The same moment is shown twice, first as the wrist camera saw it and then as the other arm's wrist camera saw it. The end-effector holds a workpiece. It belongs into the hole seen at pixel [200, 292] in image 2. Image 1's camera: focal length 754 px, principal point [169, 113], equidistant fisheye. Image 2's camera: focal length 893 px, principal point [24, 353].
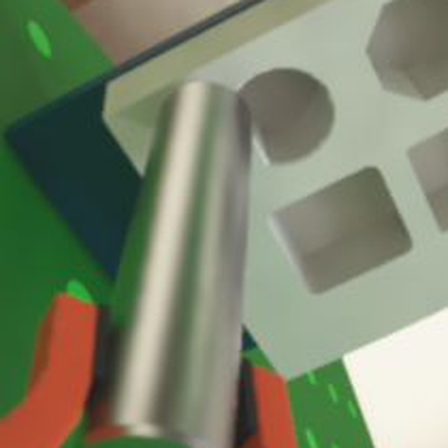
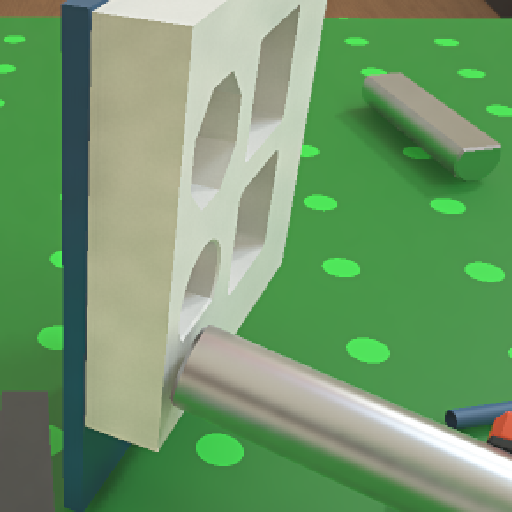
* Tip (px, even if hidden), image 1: [206, 121]
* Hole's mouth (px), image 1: [280, 118]
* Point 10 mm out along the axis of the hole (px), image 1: [286, 137]
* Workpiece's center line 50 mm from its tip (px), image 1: [185, 257]
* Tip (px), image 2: [188, 363]
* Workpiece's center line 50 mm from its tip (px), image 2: [376, 448]
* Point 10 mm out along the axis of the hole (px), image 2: [237, 302]
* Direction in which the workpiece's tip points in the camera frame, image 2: [-0.86, -0.41, 0.31]
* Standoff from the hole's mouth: 0.0020 m
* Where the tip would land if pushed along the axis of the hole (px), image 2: [181, 361]
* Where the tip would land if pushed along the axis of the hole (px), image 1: [205, 118]
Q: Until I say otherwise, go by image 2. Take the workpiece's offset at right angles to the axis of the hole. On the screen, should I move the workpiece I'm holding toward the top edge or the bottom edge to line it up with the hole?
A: top
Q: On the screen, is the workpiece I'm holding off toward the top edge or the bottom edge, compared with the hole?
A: bottom
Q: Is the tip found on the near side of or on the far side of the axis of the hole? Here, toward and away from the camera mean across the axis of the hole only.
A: Far side
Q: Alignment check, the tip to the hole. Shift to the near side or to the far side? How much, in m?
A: Near side, 0.0021 m
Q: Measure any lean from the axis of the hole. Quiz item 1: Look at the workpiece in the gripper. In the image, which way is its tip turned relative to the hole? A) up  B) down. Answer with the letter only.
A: A
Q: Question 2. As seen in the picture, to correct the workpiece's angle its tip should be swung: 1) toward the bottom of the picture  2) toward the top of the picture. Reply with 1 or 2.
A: 1
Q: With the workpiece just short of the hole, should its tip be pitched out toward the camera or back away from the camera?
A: Back away from the camera
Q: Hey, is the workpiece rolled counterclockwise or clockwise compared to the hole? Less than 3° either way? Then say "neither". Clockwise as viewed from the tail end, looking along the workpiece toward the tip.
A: Counterclockwise
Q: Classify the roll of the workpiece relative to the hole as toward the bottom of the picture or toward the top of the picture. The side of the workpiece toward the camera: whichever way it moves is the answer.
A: Down
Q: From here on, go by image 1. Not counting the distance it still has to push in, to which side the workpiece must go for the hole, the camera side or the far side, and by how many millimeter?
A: To the far side, 5.0 mm.
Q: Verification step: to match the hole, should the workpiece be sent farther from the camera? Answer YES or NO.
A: YES
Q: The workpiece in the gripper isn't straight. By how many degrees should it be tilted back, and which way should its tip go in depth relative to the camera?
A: 3°, tip away from the camera
